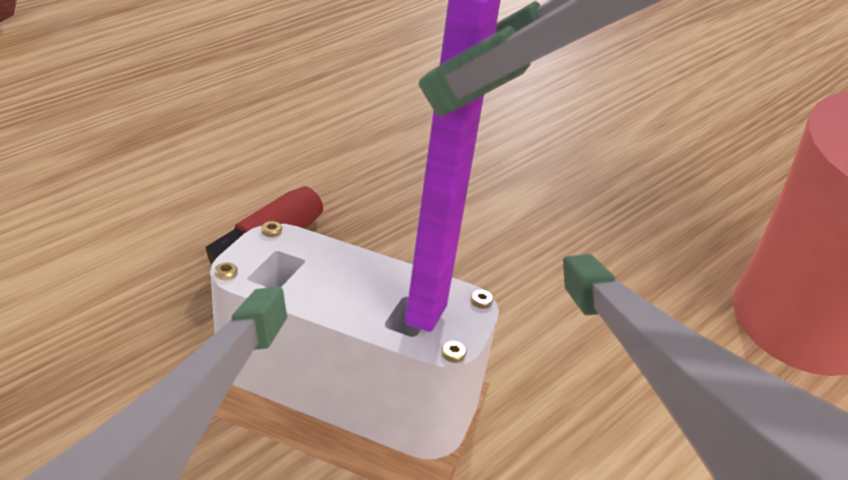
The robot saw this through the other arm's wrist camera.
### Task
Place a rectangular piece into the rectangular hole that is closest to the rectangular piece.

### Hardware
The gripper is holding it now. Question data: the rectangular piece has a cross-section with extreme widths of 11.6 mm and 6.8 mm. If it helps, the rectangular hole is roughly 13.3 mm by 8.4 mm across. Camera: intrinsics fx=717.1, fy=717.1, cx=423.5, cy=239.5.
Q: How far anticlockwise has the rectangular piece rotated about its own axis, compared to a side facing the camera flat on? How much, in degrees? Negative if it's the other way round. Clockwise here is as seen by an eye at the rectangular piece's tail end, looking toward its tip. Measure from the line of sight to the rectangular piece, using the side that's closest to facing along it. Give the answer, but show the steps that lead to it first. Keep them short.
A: Across its tip, its midline runs from [415, 311] to [437, 319]
Square to the camera, that would run from [414, 313] to [437, 317]
So it's rolled about 15° clockwise
Answer: -15
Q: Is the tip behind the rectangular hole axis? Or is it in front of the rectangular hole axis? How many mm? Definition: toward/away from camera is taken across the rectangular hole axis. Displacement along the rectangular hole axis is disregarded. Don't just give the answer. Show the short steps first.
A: Tip at [426, 315], rectangular hole at [409, 316]
Gap along the axis ≈ 1.8 mm
Pushed straight in, it lands at [425, 321]
Its miss has a component of 2.7 px toward the viewer
Scale that way ≈ 2.78 px/mm
Offset = 2.7 / 2.78 = 1.0 mm
Answer: 1.0 mm in front
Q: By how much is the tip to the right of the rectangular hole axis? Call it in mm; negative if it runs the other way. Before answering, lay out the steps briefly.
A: Tip at [426, 315], rectangular hole at [409, 316]
Gap along the axis ≈ 1.8 mm
Pushed straight in, it lands at [425, 321]
Its miss has a component of 16.4 px to the right
Scale that way ≈ 4.25 px/mm
Offset = 16.4 / 4.25 = 3.9 mm
Answer: 3.9
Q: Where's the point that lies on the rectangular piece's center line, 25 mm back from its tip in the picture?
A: [440, 226]
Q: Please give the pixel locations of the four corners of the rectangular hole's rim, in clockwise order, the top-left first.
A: [403, 294], [435, 305], [415, 338], [381, 326]
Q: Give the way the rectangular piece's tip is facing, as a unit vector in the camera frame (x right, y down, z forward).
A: [-0.12, 0.82, 0.56]
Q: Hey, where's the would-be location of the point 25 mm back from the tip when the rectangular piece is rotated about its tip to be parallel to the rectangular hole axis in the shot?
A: [440, 226]
